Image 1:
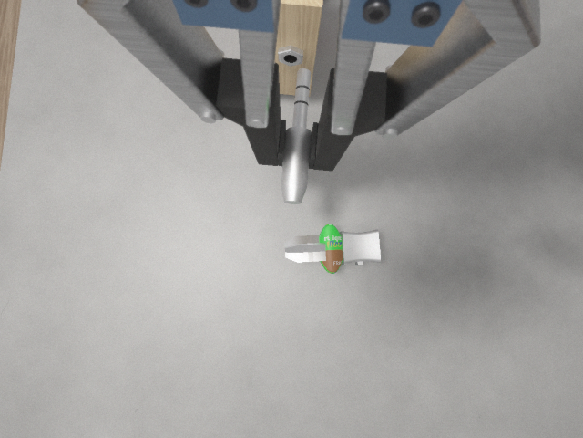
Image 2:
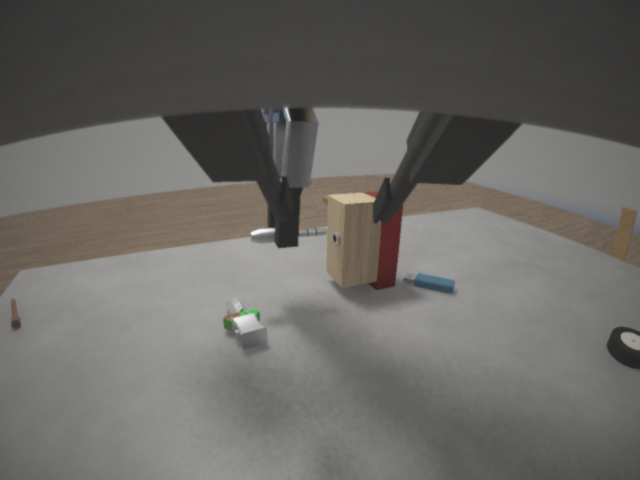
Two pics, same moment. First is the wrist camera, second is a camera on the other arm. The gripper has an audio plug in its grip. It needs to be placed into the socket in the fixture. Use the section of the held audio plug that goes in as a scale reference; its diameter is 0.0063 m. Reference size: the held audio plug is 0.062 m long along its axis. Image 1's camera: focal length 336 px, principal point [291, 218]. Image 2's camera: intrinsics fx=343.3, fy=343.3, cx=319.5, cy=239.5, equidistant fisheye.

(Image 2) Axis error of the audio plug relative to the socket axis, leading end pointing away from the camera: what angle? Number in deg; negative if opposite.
1
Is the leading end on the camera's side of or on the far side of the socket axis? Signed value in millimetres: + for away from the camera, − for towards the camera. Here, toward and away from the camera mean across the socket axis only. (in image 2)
-10.6
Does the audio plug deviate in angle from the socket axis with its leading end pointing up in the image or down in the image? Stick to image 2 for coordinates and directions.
down
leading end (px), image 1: [304, 70]
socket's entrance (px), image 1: [290, 58]
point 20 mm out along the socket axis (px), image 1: [286, 96]
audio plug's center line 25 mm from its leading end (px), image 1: [299, 121]
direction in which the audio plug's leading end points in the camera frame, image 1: [0.09, -0.98, 0.15]
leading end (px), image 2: [325, 231]
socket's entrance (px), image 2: [334, 238]
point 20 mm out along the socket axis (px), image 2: [313, 241]
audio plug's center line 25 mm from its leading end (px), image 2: [297, 233]
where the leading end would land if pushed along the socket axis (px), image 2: [338, 229]
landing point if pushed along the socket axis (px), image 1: [306, 47]
